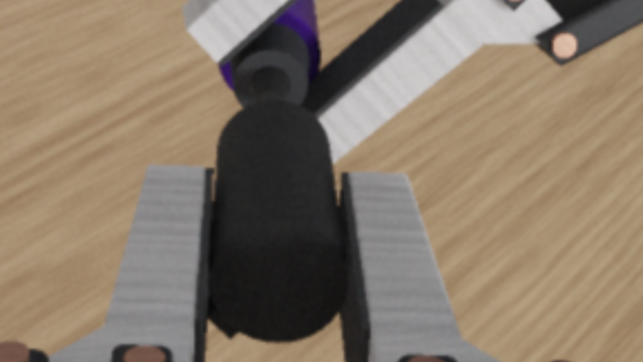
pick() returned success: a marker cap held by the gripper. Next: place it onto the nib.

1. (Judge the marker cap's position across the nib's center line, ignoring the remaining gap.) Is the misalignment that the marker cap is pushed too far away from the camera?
No
